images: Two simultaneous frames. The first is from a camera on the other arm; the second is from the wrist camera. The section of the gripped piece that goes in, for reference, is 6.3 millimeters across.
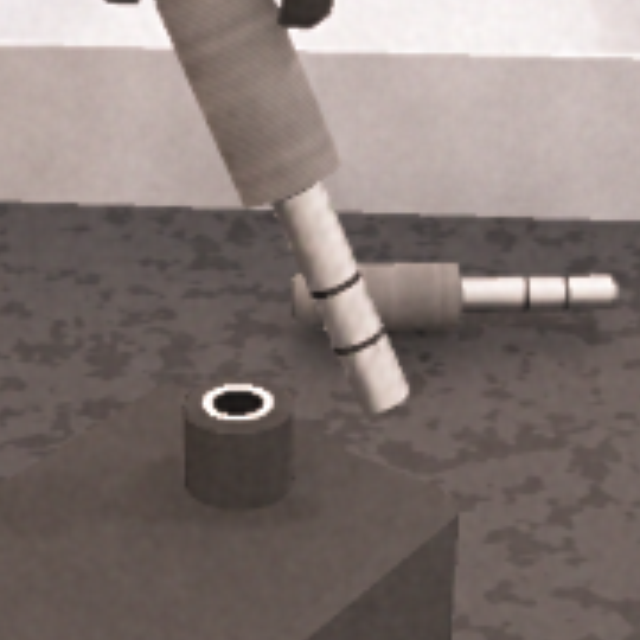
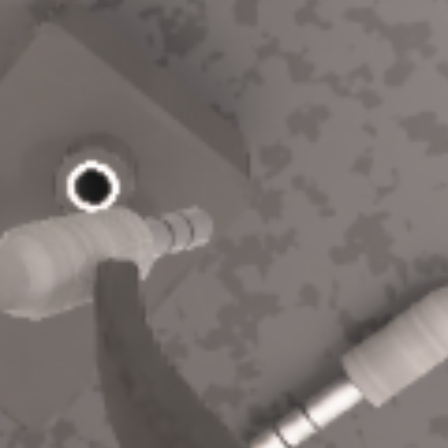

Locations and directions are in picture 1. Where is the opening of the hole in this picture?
(237, 402)
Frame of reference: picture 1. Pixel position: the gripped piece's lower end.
(387, 406)
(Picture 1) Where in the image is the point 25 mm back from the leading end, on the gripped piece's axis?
(308, 221)
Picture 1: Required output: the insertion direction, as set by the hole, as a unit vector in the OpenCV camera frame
[0.02, 0.81, 0.59]
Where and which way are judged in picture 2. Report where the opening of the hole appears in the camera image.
(92, 186)
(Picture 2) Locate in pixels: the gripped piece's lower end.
(197, 225)
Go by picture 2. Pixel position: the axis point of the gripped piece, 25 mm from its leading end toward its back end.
(131, 243)
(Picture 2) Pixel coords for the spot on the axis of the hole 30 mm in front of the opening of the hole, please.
(71, 240)
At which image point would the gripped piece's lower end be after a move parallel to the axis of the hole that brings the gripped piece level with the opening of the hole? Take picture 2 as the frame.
(198, 221)
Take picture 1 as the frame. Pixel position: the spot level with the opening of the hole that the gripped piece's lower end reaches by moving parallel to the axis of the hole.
(387, 424)
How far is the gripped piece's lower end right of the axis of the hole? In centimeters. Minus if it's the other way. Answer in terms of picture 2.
1.91
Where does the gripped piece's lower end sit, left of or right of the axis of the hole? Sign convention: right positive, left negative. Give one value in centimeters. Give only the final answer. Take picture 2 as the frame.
1.91
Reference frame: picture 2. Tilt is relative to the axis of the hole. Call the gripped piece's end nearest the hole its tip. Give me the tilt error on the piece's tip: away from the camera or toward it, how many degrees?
Away from the camera, 4.9°
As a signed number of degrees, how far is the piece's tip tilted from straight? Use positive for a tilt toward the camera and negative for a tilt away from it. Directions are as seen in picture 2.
-4.9°
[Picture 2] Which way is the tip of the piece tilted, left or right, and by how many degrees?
Right, 24.2 degrees
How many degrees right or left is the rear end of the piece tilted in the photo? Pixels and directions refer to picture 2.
24.2° left.
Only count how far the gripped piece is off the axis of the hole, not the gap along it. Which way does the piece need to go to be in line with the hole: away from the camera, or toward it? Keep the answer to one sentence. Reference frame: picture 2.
It needs to go toward the camera.
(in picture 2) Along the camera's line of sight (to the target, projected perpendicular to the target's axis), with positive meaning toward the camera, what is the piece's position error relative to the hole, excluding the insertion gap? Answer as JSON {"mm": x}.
{"mm": -2.0}
